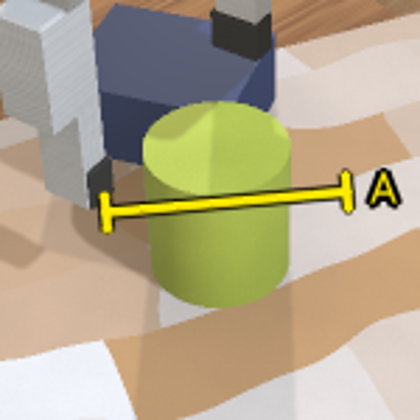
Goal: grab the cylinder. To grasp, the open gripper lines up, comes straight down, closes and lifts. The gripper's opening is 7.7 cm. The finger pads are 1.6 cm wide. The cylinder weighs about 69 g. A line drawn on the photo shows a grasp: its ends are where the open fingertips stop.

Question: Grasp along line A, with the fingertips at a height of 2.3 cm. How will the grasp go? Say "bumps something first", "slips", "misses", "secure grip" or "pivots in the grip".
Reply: secure grip
